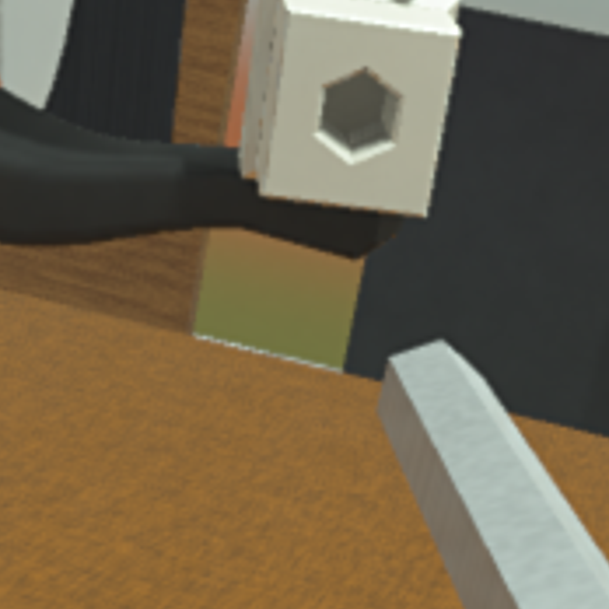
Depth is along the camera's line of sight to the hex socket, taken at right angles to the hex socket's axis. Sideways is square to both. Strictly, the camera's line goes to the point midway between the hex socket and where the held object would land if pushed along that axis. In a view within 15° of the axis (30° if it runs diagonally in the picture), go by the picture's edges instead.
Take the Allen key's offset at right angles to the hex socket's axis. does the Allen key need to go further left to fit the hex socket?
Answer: no

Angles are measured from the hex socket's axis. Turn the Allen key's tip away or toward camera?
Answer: toward

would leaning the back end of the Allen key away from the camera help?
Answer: yes

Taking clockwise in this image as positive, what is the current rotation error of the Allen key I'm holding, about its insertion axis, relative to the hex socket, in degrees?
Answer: +4.8°

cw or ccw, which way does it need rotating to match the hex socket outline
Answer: ccw

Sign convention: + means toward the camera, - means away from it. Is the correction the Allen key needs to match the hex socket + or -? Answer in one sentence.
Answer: The correction is +.

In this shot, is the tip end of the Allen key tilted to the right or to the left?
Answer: It's tilted to the left.
